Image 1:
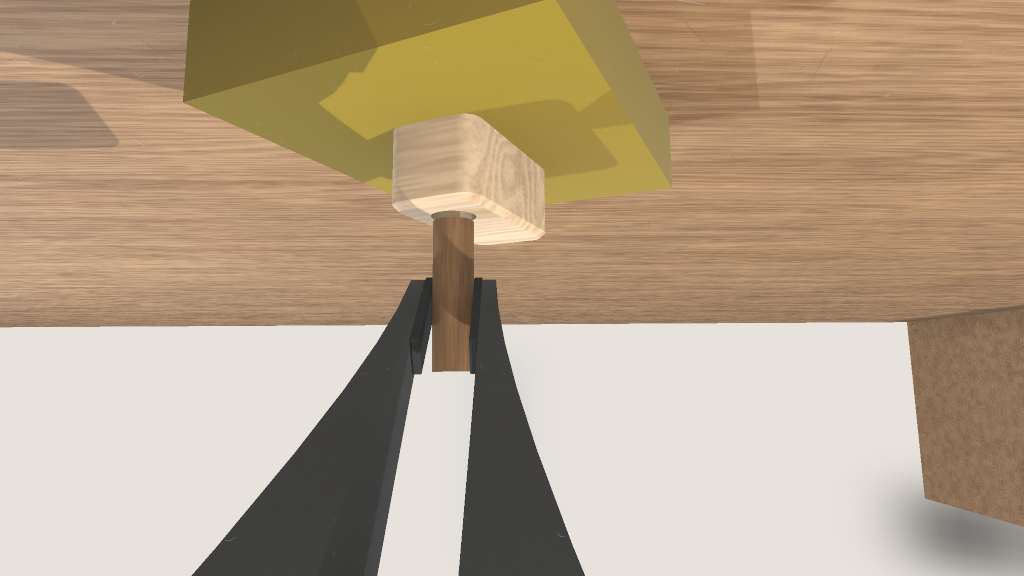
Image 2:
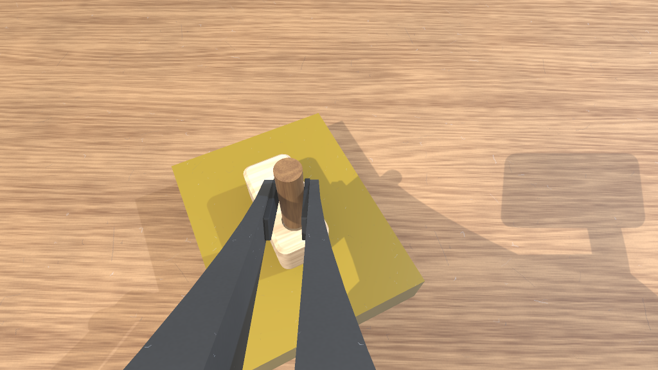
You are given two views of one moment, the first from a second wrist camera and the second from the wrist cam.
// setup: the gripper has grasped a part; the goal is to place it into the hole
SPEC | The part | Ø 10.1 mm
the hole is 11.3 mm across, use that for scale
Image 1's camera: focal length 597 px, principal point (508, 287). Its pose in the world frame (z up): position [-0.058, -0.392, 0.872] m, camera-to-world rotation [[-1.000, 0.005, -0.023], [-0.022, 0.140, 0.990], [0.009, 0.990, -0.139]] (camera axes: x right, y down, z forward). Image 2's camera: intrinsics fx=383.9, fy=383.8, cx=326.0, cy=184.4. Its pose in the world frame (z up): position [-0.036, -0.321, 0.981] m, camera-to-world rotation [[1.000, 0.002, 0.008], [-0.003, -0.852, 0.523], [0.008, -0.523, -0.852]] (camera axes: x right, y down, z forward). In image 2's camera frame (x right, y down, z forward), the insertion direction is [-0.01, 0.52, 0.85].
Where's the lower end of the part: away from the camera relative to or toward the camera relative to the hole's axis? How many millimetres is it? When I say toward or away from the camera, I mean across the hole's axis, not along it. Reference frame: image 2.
0 mm
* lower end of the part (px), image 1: (453, 222)
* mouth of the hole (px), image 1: (453, 216)
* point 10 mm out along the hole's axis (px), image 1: (453, 256)
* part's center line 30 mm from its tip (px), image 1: (453, 343)
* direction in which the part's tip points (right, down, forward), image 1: [-0.01, -0.99, 0.14]
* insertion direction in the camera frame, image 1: [-0.01, -0.99, 0.14]
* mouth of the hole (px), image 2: (294, 219)
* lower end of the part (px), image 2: (294, 217)
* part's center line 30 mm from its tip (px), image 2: (289, 180)
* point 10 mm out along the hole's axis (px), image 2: (293, 207)
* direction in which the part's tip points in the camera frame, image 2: [-0.01, 0.52, 0.85]
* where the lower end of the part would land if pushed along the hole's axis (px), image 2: (294, 219)
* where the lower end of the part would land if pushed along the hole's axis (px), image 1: (453, 216)
